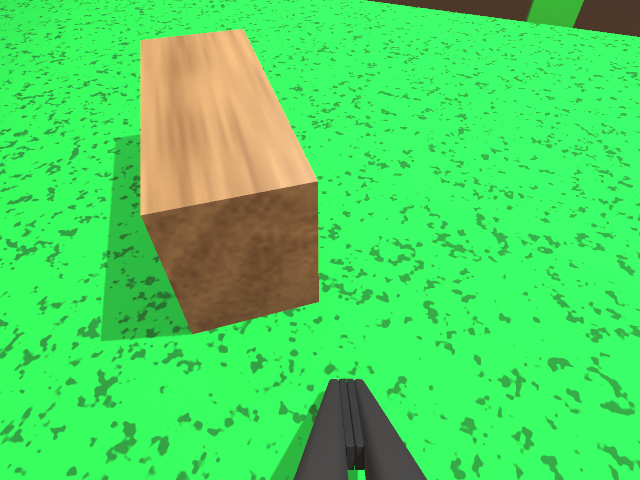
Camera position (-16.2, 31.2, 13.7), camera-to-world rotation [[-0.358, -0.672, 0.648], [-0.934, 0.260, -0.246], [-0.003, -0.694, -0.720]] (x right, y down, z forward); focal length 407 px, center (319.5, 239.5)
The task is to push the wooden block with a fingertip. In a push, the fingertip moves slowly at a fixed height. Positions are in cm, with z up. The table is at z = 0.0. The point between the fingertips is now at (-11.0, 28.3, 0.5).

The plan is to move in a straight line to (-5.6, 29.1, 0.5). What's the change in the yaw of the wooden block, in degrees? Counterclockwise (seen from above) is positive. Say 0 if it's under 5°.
0

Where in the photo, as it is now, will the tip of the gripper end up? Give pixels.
(276, 277)

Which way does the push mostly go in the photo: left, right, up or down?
up

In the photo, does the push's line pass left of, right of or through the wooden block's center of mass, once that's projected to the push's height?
Through it

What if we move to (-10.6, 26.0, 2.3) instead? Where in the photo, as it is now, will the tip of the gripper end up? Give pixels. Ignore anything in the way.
(408, 328)

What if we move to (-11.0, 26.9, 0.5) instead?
(384, 373)
